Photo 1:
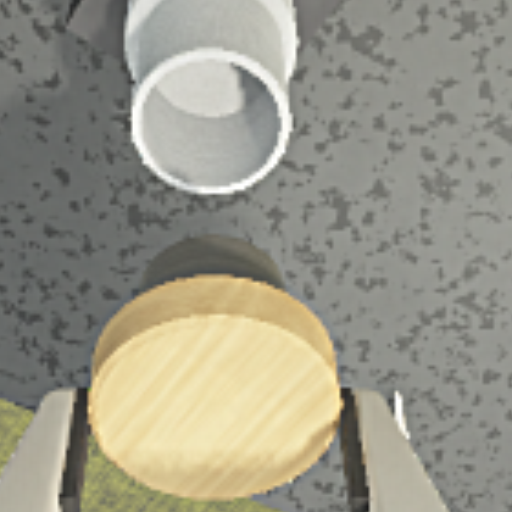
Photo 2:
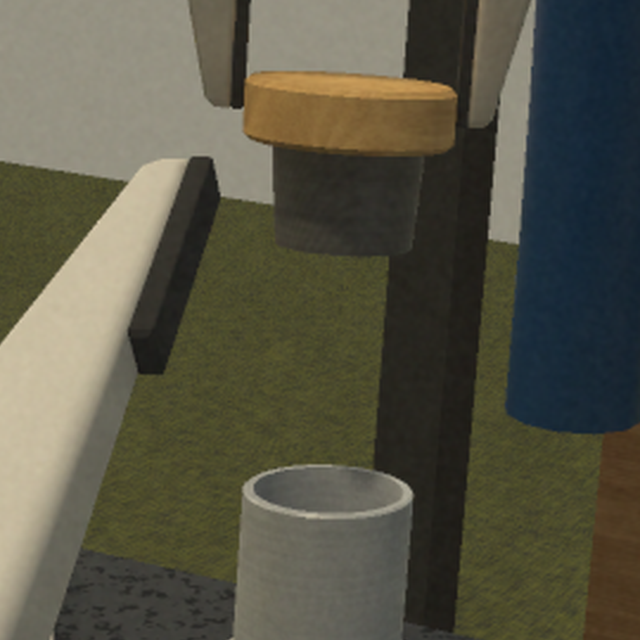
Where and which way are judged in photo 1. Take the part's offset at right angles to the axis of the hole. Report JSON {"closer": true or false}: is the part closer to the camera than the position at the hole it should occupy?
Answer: {"closer": false}

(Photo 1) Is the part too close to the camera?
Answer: No.
